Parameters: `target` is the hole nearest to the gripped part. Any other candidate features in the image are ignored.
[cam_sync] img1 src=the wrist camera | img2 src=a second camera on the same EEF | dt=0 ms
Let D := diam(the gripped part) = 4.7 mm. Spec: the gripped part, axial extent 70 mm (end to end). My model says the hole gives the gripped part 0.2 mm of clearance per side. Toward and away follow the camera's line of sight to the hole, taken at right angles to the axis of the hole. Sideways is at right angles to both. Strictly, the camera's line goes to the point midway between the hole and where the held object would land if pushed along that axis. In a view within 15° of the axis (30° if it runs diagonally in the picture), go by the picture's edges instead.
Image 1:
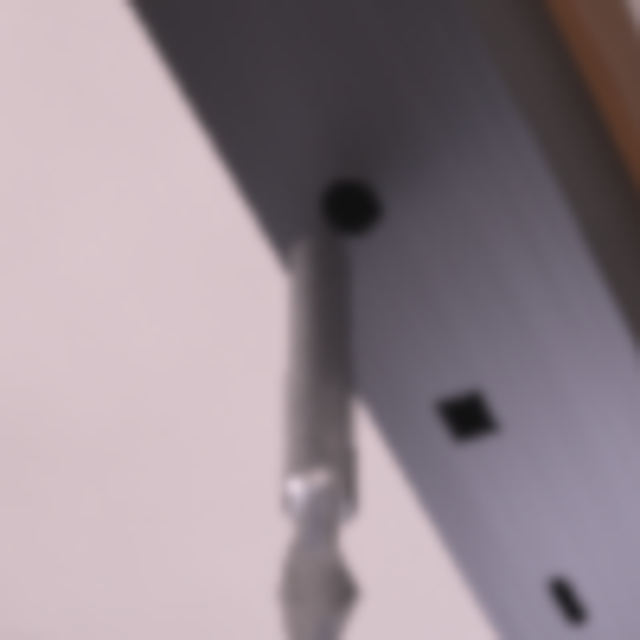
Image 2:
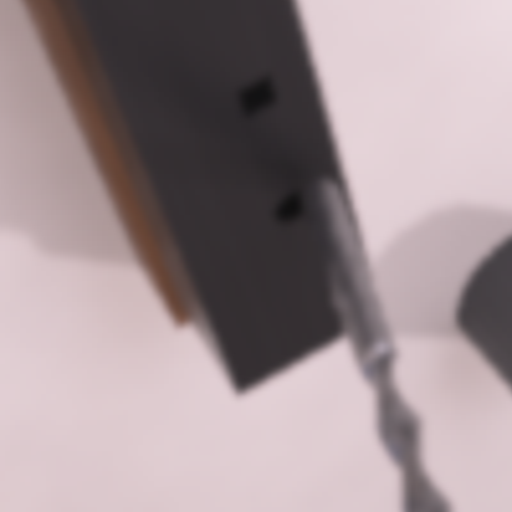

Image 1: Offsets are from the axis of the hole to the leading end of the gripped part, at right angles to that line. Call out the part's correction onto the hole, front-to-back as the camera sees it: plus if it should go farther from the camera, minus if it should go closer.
-4.1 mm
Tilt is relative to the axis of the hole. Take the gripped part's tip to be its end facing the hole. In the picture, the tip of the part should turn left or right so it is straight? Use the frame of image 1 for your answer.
right
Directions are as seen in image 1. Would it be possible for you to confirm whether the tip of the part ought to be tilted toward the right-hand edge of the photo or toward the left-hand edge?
It ought to be tilted toward the right-hand edge.
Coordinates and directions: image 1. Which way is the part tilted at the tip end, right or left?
Left
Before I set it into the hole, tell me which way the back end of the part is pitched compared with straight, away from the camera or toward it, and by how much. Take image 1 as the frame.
Toward the camera by 8°
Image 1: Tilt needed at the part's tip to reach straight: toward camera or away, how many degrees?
Toward, 8°
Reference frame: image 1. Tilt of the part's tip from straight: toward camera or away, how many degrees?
Away, 8°
